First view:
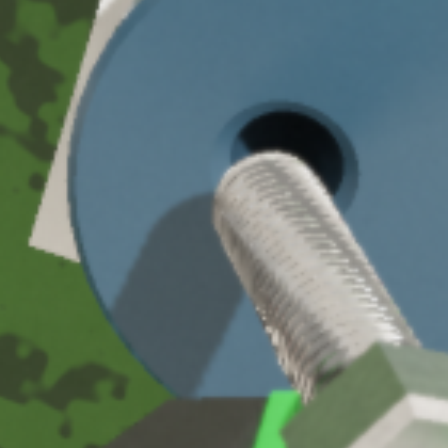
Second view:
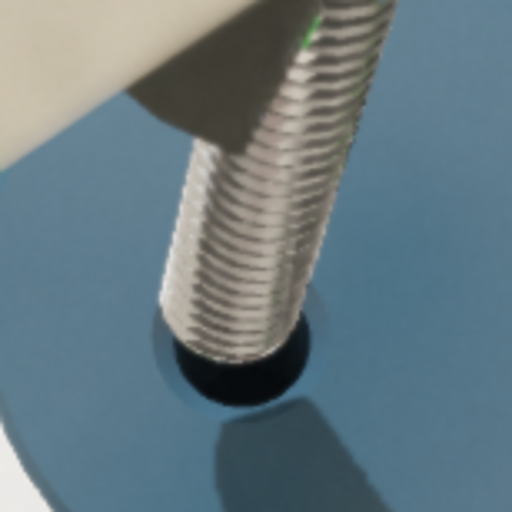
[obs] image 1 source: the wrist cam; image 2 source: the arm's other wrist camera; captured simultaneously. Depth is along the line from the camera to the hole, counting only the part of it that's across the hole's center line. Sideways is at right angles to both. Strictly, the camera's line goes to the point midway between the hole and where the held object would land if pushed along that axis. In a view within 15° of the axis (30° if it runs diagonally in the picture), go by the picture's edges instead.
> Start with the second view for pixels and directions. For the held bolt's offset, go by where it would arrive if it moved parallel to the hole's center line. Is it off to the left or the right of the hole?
left
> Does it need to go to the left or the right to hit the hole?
right
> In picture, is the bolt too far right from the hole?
No
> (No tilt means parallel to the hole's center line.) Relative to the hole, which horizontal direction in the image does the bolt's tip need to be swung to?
Right
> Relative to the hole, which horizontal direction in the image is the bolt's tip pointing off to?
Left
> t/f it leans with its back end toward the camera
false
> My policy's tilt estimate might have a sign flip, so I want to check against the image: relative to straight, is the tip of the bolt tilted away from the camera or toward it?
The tip is tilted toward the camera.
